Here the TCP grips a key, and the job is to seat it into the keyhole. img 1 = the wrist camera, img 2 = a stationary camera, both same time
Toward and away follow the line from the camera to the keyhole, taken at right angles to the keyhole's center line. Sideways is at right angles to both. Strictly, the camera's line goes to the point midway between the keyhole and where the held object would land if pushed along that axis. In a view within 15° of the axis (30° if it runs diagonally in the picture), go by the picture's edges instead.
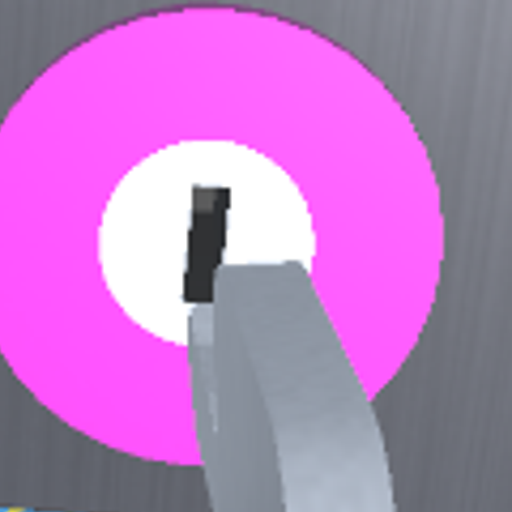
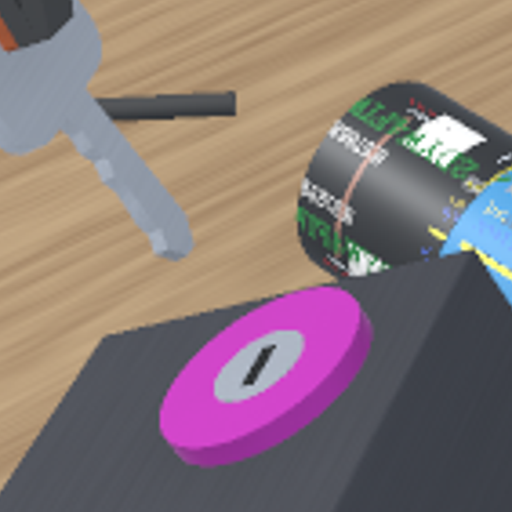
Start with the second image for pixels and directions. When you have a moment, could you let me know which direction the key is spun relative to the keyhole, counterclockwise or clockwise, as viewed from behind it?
Counterclockwise
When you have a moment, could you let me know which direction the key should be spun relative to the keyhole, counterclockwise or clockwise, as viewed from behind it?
Clockwise
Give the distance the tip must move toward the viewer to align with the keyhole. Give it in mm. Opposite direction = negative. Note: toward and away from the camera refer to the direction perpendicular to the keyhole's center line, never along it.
0.6
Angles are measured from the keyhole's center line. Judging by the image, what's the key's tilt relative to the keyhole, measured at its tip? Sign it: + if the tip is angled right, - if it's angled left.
3°
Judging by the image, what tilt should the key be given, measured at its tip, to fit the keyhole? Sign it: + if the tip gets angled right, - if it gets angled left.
-3°
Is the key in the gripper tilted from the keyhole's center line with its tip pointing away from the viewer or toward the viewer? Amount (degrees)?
3° toward
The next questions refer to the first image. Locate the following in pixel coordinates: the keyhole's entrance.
[206, 244]
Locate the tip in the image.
[207, 348]
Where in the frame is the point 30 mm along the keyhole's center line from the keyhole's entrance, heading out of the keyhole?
[214, 406]
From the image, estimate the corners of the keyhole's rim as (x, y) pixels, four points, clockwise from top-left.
[193, 183], [231, 187], [219, 304], [181, 301]
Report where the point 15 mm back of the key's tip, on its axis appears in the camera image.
[235, 450]
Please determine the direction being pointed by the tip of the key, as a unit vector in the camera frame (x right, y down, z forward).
[-0.15, -0.39, 0.91]
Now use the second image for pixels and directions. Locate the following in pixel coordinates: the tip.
[184, 253]
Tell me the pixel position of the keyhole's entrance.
[258, 365]
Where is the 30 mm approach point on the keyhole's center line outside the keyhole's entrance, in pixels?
[129, 186]
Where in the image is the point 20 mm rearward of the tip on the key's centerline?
[87, 132]
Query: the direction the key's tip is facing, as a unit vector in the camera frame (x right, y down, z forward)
[0.54, 0.75, 0.39]
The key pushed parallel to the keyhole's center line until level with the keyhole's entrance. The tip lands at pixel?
[262, 360]
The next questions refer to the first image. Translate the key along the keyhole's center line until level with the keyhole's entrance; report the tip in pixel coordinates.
[203, 258]
